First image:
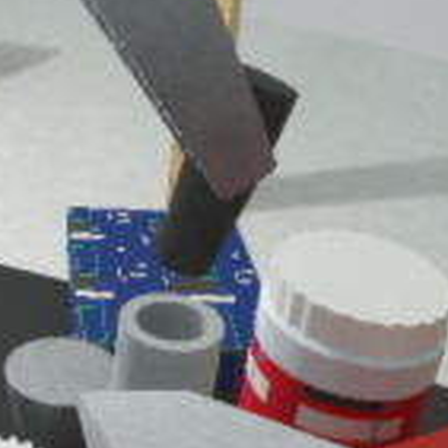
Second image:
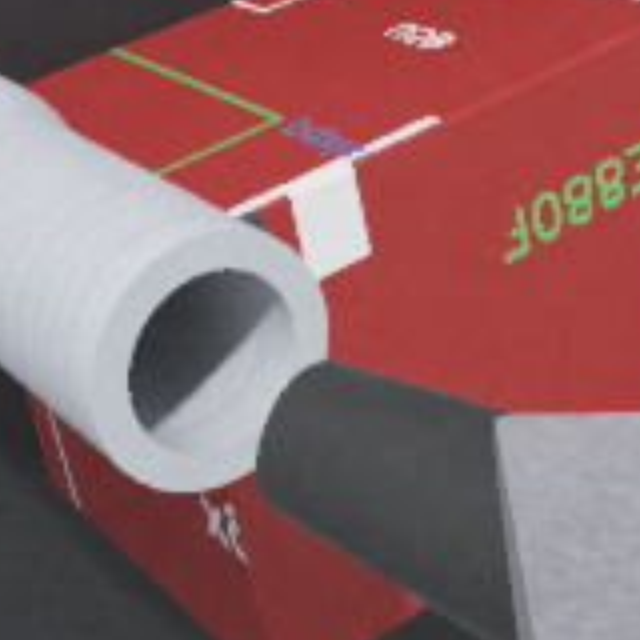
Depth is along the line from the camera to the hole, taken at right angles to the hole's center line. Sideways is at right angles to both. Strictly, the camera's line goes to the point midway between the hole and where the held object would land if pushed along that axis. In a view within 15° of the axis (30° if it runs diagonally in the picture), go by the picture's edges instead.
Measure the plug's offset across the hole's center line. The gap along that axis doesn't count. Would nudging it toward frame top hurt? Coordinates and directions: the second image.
No

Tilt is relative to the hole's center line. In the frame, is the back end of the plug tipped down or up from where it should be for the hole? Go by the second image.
up

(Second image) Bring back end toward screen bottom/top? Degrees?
Toward screen bottom, 8°

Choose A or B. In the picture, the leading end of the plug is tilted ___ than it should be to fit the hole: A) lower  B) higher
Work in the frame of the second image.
A

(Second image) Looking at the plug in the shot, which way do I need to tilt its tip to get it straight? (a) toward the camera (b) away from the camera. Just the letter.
b

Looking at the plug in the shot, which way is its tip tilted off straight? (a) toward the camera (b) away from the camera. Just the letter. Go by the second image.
a
